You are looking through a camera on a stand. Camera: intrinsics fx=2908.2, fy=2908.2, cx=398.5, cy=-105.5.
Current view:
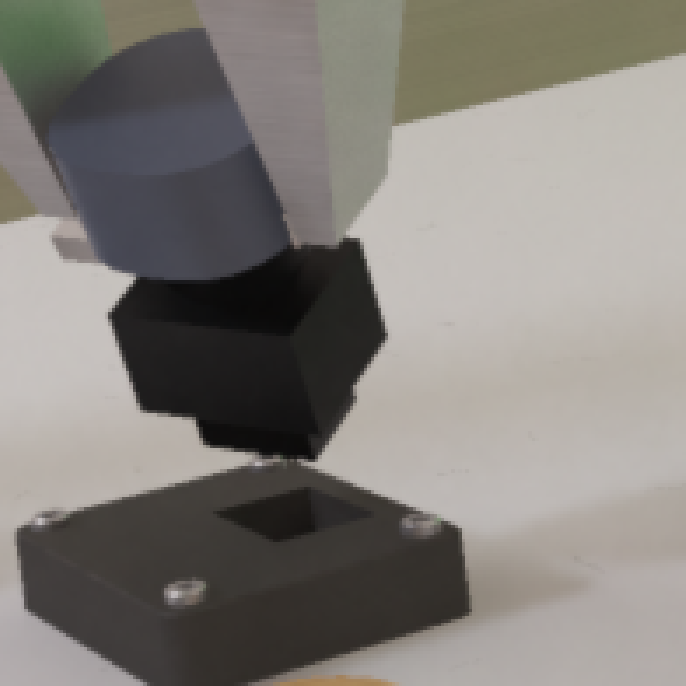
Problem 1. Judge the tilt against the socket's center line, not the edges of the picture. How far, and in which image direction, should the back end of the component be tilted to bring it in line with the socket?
8° to the right
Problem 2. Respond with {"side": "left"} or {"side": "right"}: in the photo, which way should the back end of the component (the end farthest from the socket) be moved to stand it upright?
{"side": "right"}
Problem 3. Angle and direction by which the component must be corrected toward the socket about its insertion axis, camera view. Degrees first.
31° clockwise
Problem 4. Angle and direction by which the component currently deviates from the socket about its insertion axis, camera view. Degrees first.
31° counterclockwise
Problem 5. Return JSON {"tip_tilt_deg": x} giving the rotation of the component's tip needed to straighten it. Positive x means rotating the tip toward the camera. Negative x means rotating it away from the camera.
{"tip_tilt_deg": 23}
